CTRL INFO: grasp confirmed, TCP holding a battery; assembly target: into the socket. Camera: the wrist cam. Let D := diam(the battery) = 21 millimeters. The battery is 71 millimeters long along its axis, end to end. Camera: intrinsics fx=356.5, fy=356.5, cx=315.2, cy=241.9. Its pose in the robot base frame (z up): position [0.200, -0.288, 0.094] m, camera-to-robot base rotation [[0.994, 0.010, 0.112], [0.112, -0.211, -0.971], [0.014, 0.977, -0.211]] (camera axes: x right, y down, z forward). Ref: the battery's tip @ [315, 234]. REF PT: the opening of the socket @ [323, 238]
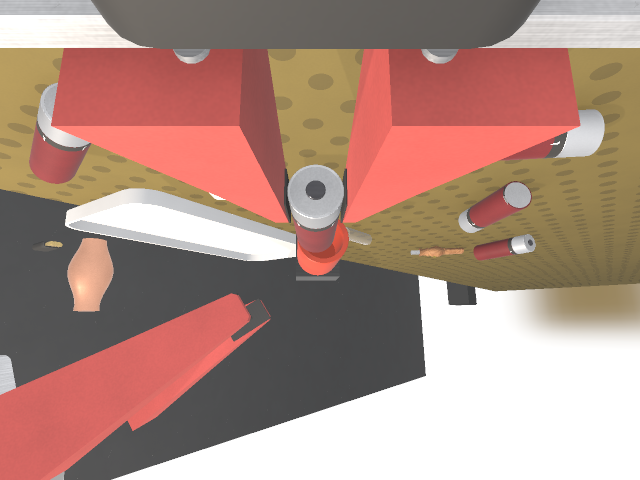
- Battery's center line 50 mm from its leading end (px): [315, 207]
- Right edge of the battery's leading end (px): [334, 234]
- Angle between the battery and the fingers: 0°
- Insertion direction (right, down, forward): [-0.06, 0.21, 0.98]
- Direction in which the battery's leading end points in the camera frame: [0.00, 0.21, 0.98]
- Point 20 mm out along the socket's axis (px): [326, 229]
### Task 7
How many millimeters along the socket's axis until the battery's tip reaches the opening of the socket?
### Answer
Unclear when looking along the axis: about 0 to 4 mm. A look from the side would settle it.
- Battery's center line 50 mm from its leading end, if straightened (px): [322, 206]
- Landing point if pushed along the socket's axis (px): [315, 234]
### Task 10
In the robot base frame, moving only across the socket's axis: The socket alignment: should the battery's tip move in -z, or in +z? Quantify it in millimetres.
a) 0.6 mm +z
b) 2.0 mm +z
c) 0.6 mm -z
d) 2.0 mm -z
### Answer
b
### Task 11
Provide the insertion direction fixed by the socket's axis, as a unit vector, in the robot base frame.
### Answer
[0.06, -1.00, 0.00]
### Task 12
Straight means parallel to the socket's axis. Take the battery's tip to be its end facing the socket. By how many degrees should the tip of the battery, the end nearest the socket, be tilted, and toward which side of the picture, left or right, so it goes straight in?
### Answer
3° to the left
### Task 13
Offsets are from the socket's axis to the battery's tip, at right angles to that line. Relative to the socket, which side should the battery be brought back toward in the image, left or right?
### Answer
Right
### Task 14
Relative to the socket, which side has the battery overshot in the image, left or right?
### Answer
Left
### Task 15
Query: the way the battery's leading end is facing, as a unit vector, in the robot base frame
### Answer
[0.11, -0.99, 0.00]
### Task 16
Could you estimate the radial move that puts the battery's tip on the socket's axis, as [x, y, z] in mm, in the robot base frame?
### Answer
[4.4, 0.2, 2.0]
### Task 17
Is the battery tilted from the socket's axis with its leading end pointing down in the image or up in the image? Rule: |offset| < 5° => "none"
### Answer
none
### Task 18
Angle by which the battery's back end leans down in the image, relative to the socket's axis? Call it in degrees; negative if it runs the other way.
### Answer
0
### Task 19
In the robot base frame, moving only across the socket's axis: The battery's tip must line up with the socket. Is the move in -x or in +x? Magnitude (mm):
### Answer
+x, 4.4 mm
